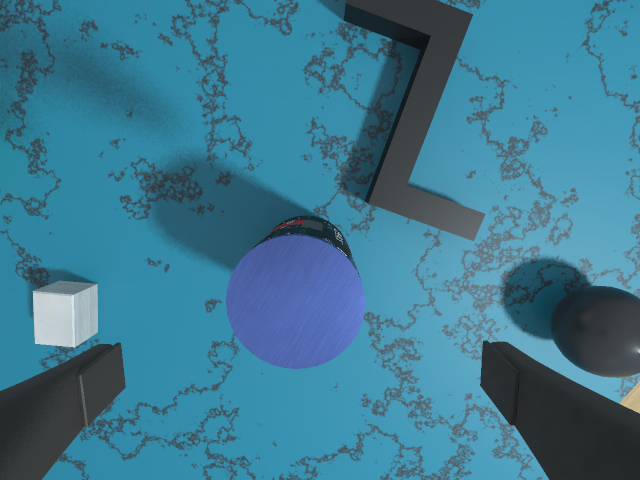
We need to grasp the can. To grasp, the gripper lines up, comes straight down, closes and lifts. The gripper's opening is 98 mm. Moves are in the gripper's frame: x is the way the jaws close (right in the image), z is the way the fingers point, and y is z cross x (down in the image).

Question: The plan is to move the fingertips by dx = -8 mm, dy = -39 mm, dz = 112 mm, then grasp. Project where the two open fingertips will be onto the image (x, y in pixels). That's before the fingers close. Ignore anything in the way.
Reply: (210, 200) and (384, 198)

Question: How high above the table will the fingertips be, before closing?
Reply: 90 mm

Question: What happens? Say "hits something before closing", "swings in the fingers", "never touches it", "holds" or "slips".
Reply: never touches it

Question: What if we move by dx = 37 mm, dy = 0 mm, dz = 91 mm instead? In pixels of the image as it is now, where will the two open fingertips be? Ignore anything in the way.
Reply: (288, 277) and (477, 275)

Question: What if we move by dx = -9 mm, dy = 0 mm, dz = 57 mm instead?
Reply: (174, 299) and (402, 297)

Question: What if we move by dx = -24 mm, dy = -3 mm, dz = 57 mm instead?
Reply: (141, 292) and (368, 290)

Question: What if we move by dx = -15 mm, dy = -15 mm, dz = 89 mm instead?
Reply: (187, 250) and (378, 248)

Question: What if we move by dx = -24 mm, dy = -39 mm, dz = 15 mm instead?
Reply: (57, 219) and (384, 215)

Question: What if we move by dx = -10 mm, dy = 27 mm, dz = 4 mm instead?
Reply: (107, 442) and (435, 442)

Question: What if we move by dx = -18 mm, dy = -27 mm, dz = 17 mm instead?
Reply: (87, 256) and (403, 253)
